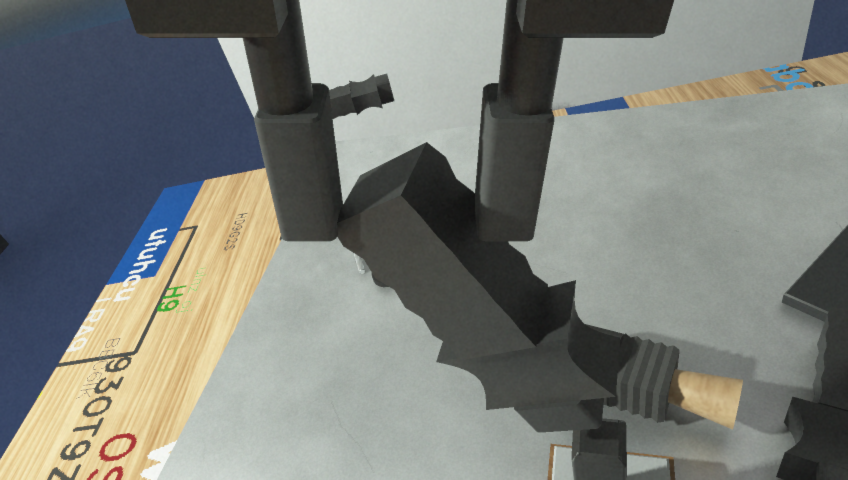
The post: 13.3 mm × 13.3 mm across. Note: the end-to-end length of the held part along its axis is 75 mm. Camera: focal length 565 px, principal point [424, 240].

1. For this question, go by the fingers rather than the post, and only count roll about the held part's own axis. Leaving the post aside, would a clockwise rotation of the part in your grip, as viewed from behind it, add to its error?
Yes
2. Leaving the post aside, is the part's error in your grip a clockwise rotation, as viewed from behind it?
Yes
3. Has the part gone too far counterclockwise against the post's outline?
No
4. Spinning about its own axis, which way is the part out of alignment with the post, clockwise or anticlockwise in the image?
It's out clockwise.
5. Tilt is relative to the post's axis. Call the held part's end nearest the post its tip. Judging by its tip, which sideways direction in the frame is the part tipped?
Right
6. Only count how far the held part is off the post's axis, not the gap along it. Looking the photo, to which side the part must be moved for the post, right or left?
Right
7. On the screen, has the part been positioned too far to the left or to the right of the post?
It has been positioned too far to the left.
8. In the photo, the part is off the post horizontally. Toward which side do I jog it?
The right side
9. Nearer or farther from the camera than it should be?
farther
